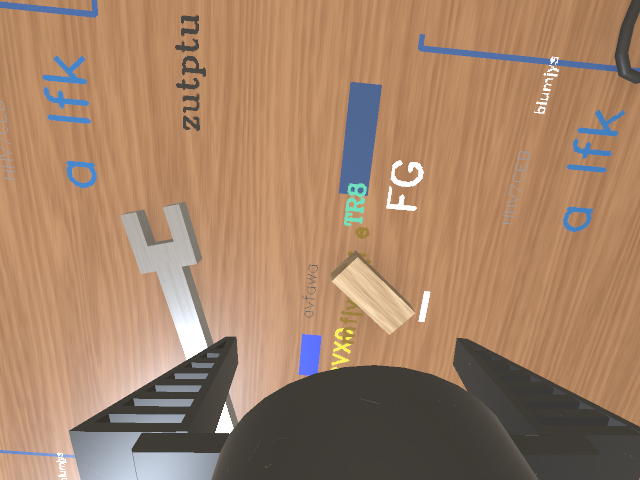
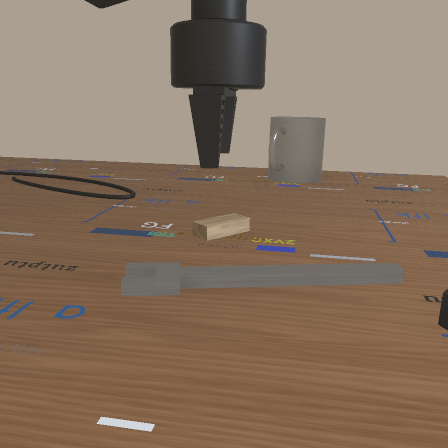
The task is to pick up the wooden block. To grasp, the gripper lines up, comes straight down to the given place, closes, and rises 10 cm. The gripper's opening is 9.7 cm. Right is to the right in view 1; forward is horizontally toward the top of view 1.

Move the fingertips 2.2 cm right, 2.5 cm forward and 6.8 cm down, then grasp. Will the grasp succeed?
No
